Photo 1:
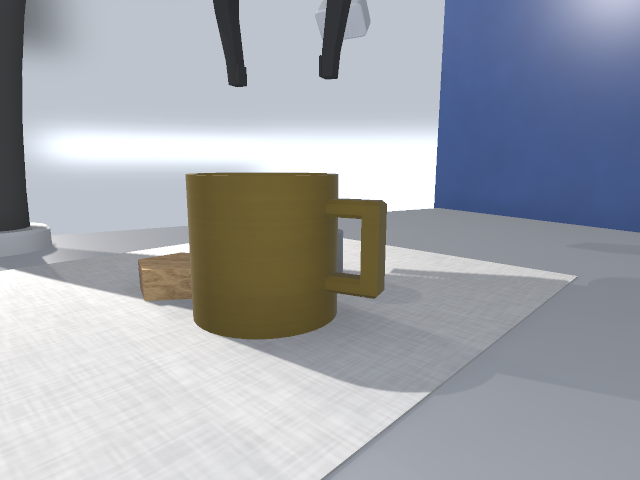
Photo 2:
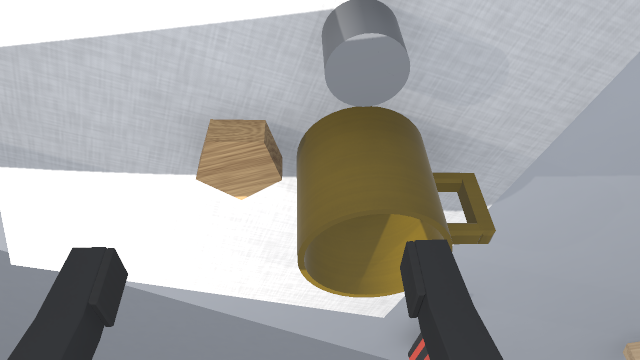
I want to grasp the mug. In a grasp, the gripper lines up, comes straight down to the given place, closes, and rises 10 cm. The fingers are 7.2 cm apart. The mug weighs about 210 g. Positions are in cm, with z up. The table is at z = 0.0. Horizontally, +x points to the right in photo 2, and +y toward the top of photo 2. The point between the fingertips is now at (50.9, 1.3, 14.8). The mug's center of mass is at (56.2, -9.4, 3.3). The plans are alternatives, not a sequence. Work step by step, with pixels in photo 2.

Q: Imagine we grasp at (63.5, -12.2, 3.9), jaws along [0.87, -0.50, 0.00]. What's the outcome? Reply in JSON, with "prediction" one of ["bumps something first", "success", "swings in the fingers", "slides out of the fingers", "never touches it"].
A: Open fingertips: (443, 210) and (525, 241)
Their height above the table: 3.9 cm
Way in: a finger hits the mug at (443, 267).
Answer: {"prediction": "bumps something first"}

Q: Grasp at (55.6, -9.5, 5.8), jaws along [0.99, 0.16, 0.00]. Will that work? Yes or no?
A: Open fingertips: (307, 235) and (434, 219)
Their height above the table: 5.8 cm
Way in: a finger hits the mug at (307, 272).
Answer: No

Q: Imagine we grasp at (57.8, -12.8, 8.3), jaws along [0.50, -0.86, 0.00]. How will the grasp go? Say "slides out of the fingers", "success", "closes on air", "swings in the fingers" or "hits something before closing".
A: Open fingertips: (381, 268) and (429, 320)
Their height above the table: 8.3 cm
Way in: clear.
Between the pads: nothing. They close 0.4 cm short of it.
Answer: closes on air

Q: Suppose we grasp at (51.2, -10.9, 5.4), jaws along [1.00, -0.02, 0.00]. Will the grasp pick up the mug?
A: Open fingertips: (233, 241) and (354, 238)
Their height above the table: 5.4 cm
Way in: clear.
The fingers overlap it by 2.5 cm from their tips.
Width at the pads: 0.7 cm
Once gripped, the pads press on it about 10° from head-on.
Weight: about 210 g
Center of mass: (374, 194), 4.4 cm horizontally from the middle of where it's gripped
The pads can hold that.
Answer: Yes.

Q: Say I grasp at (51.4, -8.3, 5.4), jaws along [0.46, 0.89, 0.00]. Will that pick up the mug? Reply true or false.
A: Open fingertips: (270, 247) and (327, 170)
Their height above the table: 5.4 cm
Way in: clear.
The fingers overlap it by 2.4 cm from their tips.
They only catch its edge, so the first finger pushes it aside.
Answer: false
